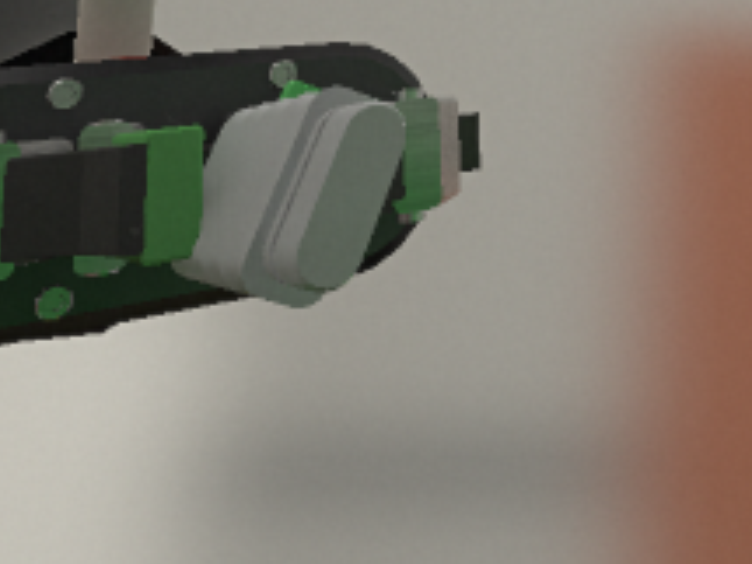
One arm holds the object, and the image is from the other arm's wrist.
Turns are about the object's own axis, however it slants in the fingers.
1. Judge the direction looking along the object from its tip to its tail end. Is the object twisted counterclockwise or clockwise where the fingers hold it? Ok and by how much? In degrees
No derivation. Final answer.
clockwise, 25 degrees
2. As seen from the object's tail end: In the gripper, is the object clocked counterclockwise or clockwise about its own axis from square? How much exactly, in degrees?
counterclockwise, 25 degrees
